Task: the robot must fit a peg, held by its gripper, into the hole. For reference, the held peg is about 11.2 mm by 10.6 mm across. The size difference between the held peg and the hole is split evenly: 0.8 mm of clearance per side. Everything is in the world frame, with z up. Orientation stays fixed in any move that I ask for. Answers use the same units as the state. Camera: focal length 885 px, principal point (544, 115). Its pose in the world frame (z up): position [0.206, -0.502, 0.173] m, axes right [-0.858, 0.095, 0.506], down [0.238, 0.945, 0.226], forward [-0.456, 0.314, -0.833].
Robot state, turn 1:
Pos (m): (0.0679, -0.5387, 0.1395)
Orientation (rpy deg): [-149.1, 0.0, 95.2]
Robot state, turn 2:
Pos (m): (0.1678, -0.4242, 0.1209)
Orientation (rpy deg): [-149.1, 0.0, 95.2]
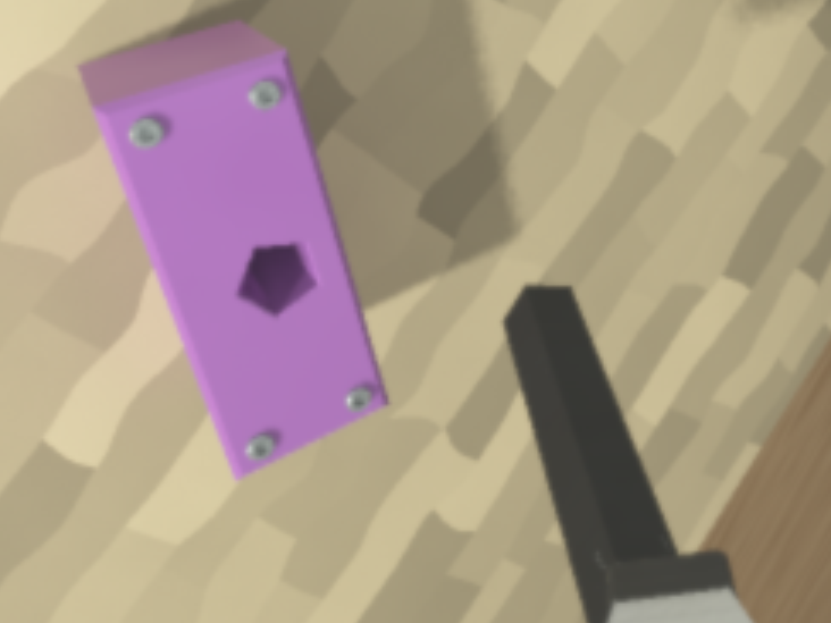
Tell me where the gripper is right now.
(0.1678, -0.4242, 0.1209)

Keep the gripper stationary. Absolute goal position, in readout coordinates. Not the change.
(0.1678, -0.4242, 0.1209)

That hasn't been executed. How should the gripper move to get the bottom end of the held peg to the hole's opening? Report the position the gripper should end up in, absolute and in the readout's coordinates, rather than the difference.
(0.1963, -0.4242, 0.0838)

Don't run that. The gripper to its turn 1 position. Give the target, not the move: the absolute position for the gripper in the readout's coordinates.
(0.0679, -0.5387, 0.1395)
